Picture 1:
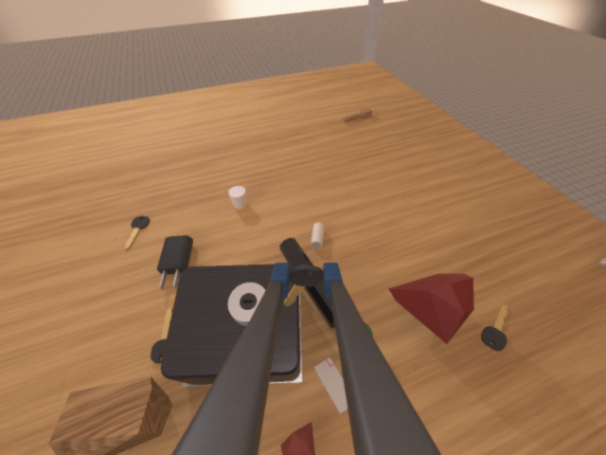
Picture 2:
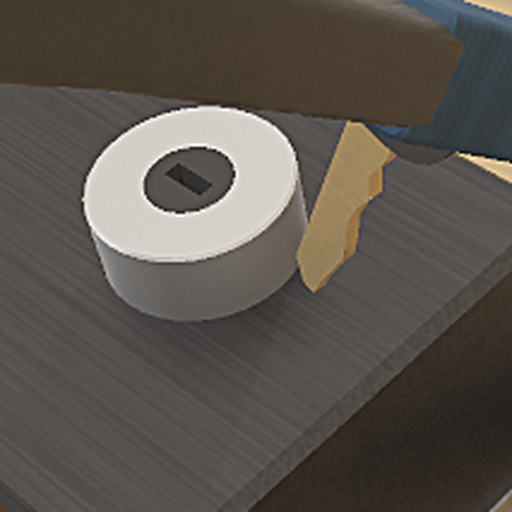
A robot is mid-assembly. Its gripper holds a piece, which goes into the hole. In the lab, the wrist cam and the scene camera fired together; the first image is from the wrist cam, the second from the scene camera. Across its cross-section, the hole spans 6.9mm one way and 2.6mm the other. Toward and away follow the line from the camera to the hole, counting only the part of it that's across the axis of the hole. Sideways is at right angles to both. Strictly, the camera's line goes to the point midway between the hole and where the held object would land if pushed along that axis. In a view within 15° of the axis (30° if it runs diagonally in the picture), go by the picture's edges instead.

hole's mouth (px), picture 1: (248, 301)
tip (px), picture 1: (287, 305)
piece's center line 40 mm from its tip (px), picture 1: (306, 275)
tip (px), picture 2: (314, 282)
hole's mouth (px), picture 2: (188, 179)
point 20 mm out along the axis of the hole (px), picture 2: (157, 60)
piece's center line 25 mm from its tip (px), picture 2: (368, 152)
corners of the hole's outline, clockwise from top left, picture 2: (164, 174), (178, 163), (213, 185), (199, 196)
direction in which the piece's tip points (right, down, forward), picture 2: [-0.20, 0.47, 0.86]
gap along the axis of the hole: 2 mm
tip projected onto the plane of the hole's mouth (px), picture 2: (316, 294)
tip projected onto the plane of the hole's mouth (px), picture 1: (287, 306)

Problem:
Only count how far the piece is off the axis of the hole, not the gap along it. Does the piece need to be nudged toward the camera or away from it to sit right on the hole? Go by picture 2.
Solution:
Away from it

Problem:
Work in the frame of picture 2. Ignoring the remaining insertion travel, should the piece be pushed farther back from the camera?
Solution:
Yes.

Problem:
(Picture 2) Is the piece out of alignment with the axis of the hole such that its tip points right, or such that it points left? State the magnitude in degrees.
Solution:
left, 19 deg

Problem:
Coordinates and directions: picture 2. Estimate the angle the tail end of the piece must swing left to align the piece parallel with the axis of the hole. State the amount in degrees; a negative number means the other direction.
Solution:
19

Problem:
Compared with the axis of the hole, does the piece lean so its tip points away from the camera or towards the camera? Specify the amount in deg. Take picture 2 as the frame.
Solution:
away, 12 deg

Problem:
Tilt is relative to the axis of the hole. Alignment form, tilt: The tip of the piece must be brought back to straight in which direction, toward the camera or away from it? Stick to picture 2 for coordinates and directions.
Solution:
The tip must be brought back 12° toward the camera.

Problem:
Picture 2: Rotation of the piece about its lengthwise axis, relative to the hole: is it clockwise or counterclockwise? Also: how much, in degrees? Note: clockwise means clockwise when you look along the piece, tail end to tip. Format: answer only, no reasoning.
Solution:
clockwise, 2 deg

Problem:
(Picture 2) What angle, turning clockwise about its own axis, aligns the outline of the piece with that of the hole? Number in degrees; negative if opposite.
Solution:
-2

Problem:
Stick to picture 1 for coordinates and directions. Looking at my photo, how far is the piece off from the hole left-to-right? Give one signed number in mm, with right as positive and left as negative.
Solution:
+24 mm

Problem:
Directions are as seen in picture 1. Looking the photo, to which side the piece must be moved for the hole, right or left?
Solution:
Left
